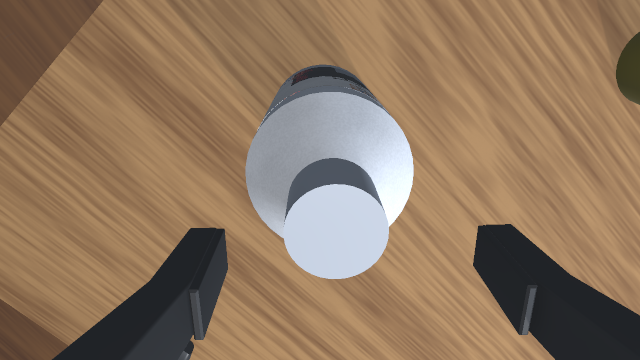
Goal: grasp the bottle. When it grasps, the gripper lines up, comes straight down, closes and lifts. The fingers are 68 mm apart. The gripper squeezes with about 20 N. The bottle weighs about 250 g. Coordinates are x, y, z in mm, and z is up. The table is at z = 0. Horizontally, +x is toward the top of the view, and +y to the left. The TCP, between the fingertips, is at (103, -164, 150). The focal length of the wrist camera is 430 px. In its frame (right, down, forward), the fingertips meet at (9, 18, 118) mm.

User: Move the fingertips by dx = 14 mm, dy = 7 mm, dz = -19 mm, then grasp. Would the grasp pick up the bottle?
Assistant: Yes.
